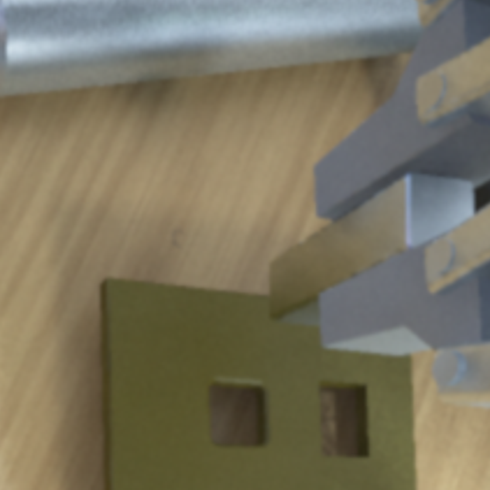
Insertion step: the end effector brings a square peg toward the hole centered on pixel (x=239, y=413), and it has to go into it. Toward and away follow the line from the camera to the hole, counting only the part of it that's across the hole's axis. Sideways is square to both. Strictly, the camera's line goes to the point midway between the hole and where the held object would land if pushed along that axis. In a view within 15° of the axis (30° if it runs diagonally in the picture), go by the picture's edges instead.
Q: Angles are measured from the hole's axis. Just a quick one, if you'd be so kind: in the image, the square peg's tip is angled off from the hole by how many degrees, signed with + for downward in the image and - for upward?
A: -2°
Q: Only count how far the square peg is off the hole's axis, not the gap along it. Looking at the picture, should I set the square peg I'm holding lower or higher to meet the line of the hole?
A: lower
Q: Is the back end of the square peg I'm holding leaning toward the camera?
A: Yes.
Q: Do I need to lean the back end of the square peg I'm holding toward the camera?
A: No.
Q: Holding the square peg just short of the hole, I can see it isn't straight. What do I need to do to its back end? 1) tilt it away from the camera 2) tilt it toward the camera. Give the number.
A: 1
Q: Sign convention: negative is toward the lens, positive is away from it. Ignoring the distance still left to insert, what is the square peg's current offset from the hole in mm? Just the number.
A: 13.6
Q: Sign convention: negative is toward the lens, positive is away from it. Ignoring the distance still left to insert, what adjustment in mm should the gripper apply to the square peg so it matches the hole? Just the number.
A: -13.6
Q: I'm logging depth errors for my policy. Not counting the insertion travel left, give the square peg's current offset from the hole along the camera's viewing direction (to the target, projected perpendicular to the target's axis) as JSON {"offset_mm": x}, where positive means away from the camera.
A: {"offset_mm": 13.6}
